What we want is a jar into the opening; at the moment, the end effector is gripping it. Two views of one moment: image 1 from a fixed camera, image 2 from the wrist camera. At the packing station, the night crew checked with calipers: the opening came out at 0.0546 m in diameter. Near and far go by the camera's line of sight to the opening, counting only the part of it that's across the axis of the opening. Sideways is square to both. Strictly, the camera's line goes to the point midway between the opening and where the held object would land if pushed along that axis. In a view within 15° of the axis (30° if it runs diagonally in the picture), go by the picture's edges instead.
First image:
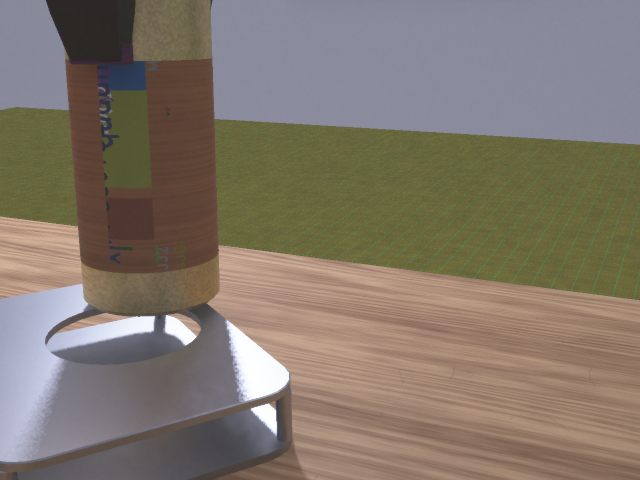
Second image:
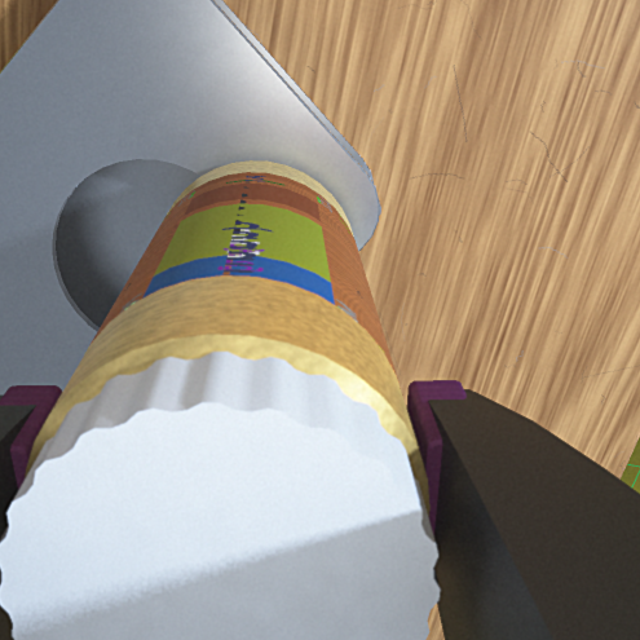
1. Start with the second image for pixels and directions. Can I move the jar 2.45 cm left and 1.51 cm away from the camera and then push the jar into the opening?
No. Swing the jar's back end 3 degrees left, pivoting on its leading end. Then make that move, and guide it straight in.
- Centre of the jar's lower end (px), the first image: (153, 295)
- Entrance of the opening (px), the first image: (124, 331)
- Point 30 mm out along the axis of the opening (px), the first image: (117, 251)
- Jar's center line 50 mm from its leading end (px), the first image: (146, 168)
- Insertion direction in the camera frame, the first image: [0.01, 0.95, 0.30]
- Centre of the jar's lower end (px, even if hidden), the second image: (257, 259)
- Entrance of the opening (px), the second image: (153, 262)
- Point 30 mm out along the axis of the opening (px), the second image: (126, 301)
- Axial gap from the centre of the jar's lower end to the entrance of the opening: 0.25 cm
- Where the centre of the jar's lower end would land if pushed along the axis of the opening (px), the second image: (258, 256)
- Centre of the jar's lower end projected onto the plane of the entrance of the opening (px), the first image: (153, 301)
